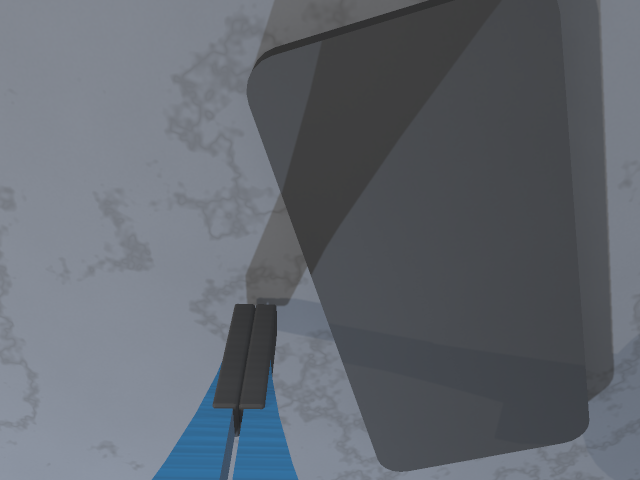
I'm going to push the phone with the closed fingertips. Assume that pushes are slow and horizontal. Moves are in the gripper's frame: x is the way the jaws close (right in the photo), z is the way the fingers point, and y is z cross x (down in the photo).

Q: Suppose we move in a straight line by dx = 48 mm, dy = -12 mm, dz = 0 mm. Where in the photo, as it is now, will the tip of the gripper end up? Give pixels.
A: (430, 287)

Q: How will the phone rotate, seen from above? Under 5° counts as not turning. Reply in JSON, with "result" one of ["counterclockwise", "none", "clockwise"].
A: {"result": "none"}
